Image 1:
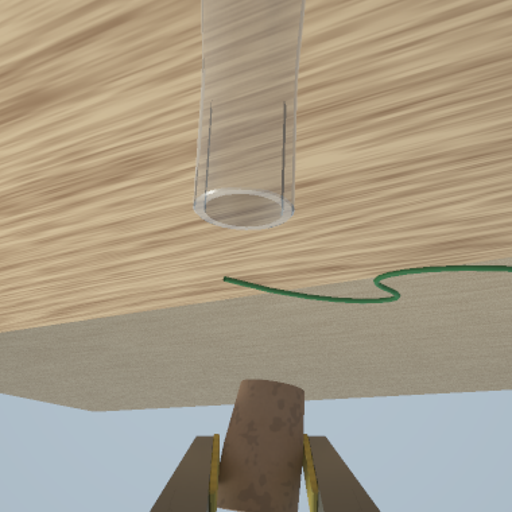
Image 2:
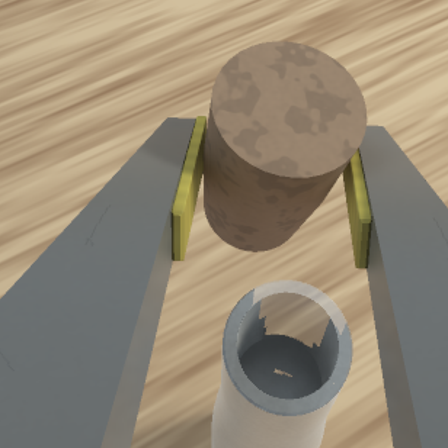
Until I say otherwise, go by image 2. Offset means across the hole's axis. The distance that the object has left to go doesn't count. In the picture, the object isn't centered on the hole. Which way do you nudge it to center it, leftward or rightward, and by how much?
Rightward, 8.6 mm
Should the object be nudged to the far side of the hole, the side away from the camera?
No
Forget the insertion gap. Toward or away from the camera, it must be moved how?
Toward the camera
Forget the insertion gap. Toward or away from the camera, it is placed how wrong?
Too far away from the camera
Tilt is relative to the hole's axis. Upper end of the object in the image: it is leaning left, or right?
right
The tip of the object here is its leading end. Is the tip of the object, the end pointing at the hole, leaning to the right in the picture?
No
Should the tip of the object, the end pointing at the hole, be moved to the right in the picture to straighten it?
Yes
